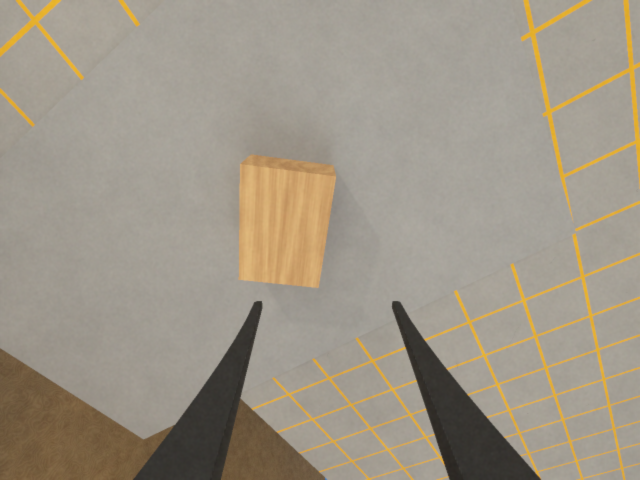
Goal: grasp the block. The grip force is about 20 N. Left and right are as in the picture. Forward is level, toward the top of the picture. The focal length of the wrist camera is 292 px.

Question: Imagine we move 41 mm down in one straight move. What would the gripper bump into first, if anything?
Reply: The block
